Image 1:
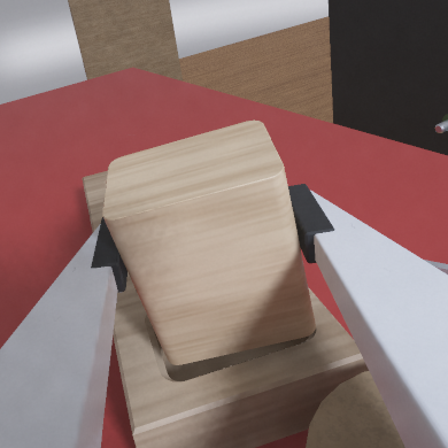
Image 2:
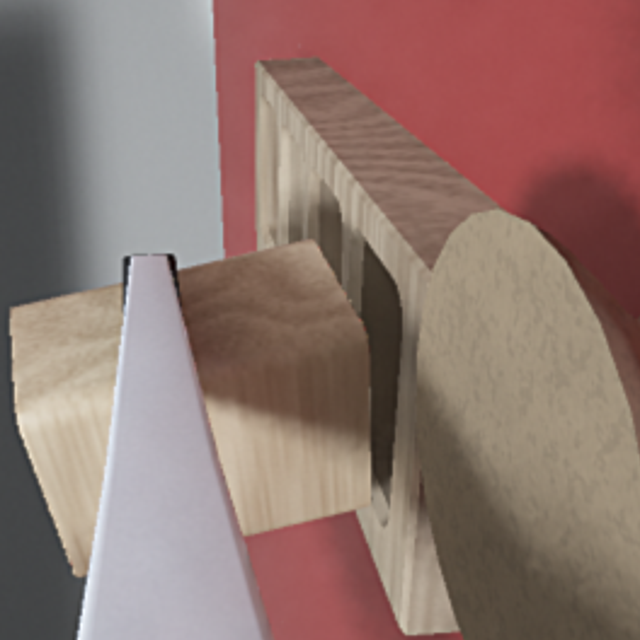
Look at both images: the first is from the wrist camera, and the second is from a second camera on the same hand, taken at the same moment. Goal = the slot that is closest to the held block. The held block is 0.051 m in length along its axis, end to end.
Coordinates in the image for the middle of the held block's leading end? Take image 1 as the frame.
[233, 311]
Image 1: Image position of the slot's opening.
[225, 322]
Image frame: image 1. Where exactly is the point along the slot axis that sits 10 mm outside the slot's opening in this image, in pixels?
[221, 295]
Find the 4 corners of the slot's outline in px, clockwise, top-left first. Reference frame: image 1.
[148, 312], [270, 276], [314, 333], [169, 379]
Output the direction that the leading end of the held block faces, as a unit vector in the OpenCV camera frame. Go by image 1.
[0.29, 0.82, 0.50]
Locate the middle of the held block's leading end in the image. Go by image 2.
[341, 373]
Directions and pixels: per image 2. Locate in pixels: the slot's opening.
[368, 374]
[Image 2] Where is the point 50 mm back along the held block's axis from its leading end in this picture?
[51, 442]
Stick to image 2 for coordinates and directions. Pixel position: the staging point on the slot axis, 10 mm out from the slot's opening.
[311, 378]
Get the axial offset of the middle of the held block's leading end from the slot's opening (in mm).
5.5 mm
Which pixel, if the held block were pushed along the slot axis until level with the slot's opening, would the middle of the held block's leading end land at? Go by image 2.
[373, 371]
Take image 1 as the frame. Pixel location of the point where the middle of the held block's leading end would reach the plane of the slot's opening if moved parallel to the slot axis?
[236, 326]
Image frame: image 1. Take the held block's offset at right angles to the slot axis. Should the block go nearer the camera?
No
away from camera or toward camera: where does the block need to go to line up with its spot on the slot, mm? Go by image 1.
away from camera, 2.2 mm
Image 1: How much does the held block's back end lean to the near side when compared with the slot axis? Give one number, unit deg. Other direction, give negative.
7
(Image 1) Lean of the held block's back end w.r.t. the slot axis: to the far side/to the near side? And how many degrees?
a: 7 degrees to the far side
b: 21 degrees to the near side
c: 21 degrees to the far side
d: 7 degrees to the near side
d
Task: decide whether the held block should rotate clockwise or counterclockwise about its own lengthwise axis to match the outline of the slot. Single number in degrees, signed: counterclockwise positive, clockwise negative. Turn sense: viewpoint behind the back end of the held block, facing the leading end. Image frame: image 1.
13
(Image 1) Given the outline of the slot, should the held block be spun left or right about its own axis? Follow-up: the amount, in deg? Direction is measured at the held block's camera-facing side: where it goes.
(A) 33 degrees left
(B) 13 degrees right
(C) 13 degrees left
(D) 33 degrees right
B
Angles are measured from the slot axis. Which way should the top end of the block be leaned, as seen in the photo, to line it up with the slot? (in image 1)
Right
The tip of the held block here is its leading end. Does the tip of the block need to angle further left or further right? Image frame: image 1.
Further left
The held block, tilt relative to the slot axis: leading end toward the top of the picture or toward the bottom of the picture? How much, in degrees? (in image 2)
Up, 10 degrees
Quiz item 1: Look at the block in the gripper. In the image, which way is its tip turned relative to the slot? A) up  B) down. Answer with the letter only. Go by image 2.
A
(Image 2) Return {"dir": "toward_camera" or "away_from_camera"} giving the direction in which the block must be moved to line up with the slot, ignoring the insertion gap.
{"dir": "away_from_camera"}
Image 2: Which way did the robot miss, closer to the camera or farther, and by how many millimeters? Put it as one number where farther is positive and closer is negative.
-3.5 mm
